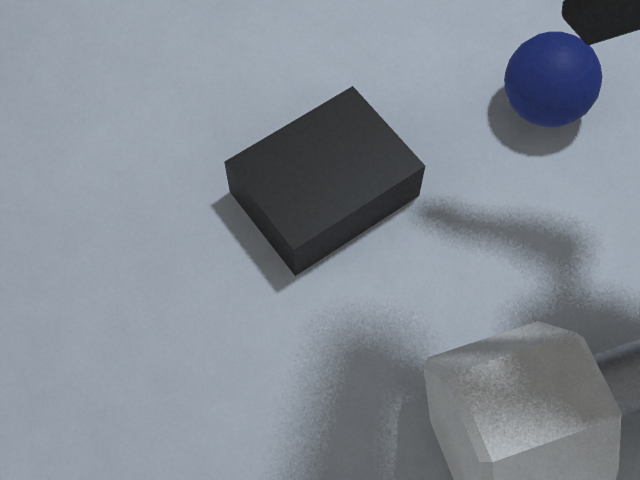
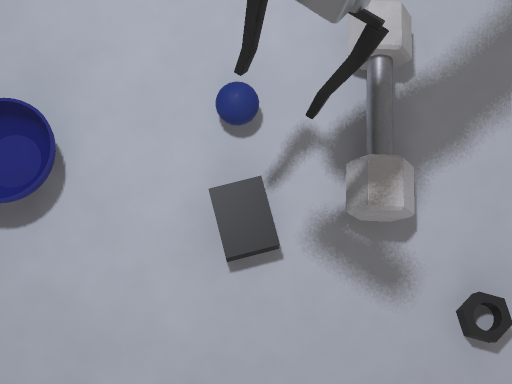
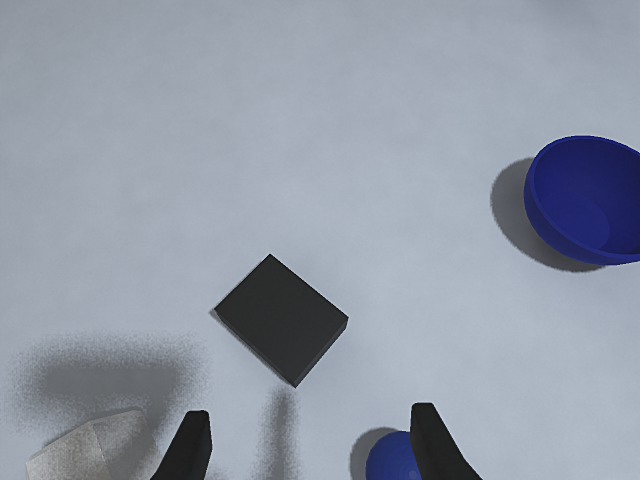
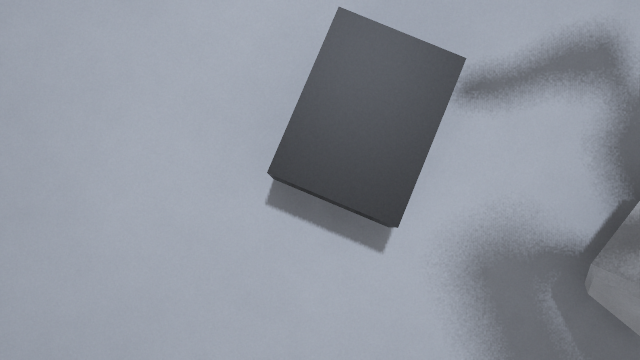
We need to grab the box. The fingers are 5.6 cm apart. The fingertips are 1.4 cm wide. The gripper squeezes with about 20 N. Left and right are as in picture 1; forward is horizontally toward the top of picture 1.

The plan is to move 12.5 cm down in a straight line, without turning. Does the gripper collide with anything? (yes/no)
yes
